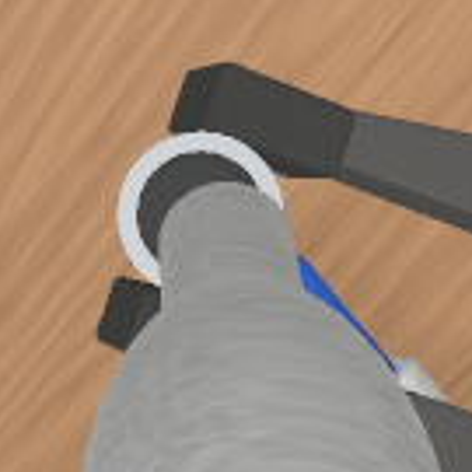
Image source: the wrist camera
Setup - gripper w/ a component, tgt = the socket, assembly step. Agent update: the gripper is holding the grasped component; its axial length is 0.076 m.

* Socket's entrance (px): (200, 215)
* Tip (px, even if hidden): (225, 242)
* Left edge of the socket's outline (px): (136, 214)
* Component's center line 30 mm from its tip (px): (246, 399)
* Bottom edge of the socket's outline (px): (200, 279)
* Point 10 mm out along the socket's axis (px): (204, 212)
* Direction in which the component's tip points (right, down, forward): [-0.05, -0.40, 0.92]
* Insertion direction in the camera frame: [-0.05, -0.01, 1.00]
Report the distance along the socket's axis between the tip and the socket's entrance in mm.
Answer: Can't tell exactly from nearly end-on: about 24 to 44 mm. A look from the side would settle it.
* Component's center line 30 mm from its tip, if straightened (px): (248, 238)
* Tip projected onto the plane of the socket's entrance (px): (209, 244)
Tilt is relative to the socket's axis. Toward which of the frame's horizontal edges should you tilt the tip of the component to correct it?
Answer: Toward the bottom edge
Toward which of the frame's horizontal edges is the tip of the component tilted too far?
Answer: Toward the top edge
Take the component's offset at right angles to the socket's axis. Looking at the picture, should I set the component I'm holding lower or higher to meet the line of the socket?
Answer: higher
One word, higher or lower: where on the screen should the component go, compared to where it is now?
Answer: higher
